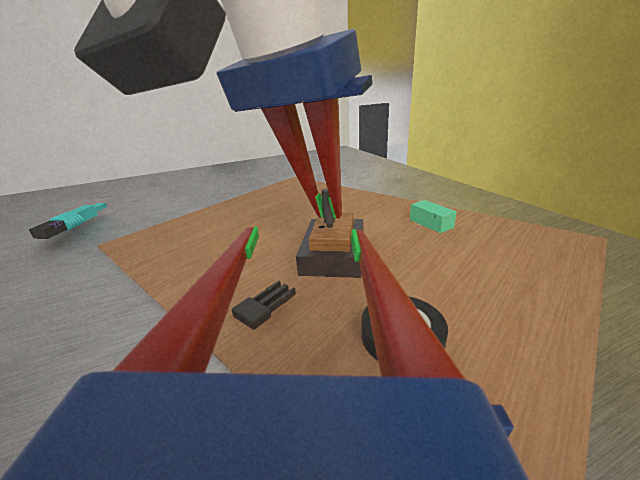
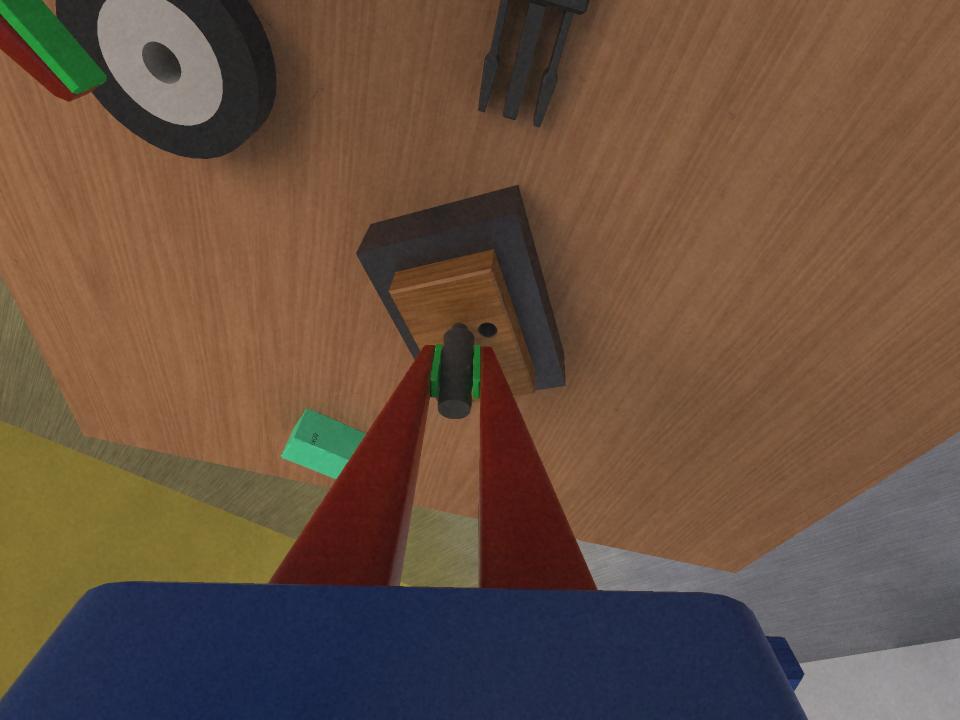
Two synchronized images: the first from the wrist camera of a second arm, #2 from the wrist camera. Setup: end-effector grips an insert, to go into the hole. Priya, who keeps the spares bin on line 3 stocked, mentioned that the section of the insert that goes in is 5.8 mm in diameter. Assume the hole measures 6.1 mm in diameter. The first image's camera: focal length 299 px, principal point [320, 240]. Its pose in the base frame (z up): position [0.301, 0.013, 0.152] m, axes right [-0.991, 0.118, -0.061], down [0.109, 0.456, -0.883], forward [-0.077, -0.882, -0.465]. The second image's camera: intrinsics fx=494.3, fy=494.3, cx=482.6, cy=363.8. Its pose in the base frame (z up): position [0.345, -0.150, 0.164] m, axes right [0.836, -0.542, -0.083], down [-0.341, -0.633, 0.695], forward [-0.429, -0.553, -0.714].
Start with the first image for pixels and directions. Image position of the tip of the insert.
[329, 226]
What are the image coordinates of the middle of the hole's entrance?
[321, 226]
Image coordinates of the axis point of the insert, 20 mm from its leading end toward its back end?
[328, 205]
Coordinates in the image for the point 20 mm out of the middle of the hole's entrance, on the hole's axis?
[320, 206]
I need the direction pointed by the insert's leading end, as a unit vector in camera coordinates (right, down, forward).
[0.09, 0.92, 0.38]
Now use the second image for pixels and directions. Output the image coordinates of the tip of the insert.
[459, 328]
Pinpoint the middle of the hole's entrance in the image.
[487, 330]
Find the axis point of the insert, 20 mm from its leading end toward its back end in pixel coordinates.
[456, 373]
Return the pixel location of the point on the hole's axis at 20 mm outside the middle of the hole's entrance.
[482, 370]
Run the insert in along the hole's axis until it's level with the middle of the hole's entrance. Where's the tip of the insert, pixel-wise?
[460, 324]
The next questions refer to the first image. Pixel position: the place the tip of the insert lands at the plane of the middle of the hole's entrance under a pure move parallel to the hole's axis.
[330, 229]
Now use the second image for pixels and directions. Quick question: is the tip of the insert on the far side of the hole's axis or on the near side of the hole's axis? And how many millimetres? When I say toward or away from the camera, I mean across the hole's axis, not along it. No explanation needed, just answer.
0.8 mm to the near side
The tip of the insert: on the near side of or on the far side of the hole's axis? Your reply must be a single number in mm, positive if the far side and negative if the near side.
-0.8
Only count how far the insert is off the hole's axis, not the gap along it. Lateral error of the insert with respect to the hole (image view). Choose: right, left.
Left
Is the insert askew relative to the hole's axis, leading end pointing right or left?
Left
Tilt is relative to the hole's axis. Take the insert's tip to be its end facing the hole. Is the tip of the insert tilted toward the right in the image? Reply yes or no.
no
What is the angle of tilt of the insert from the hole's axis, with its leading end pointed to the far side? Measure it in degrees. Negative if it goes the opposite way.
-4
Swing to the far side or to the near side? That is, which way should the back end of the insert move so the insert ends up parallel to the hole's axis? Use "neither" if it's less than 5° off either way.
neither
